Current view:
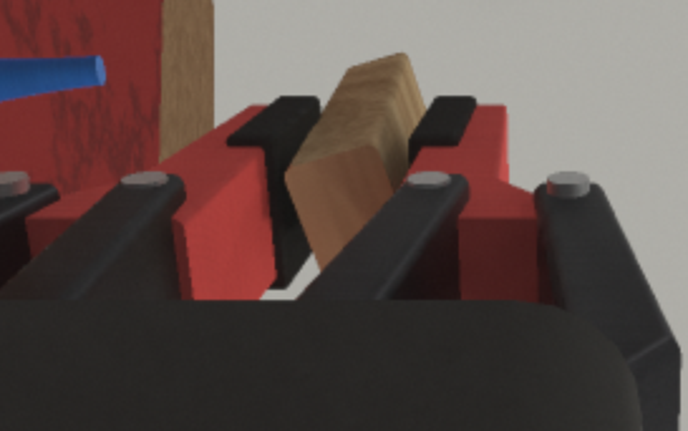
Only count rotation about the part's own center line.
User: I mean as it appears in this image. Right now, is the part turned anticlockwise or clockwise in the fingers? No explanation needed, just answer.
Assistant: anticlockwise

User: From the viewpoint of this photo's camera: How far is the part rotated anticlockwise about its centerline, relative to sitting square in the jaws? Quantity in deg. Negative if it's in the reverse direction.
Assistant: 16
